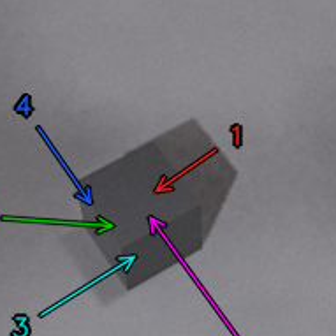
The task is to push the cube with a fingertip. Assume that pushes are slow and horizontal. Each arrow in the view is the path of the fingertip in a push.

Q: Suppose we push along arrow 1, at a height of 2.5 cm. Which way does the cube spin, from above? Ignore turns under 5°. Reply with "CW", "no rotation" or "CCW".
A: no rotation
